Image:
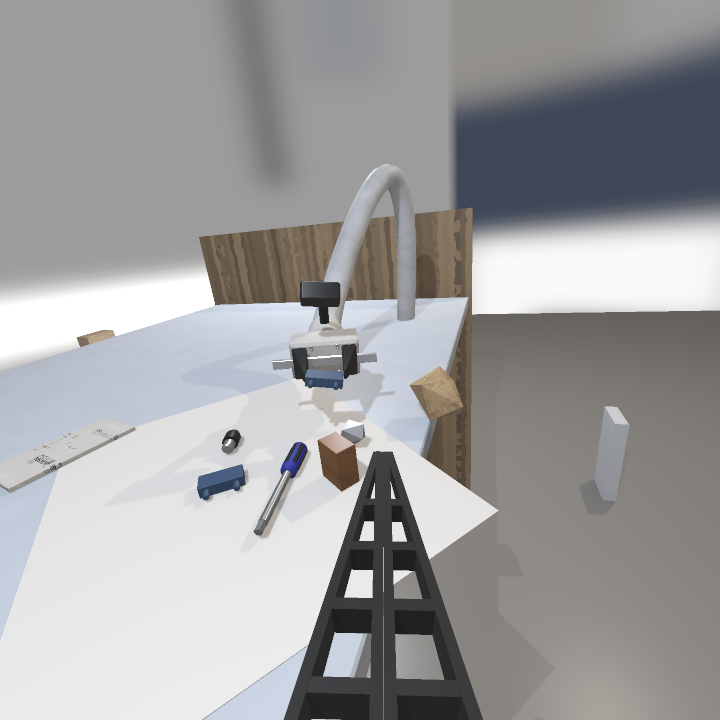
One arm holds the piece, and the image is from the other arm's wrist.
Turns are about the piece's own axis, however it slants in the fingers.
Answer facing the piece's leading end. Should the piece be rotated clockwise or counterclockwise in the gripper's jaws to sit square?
Counterclockwise
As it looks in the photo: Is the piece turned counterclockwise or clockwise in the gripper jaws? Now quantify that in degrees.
Clockwise, 7 deg
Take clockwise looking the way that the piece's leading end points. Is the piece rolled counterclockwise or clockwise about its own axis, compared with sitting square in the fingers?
Counterclockwise
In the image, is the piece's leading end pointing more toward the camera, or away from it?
Toward
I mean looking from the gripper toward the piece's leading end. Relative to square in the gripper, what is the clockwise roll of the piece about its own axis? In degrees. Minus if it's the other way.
-7
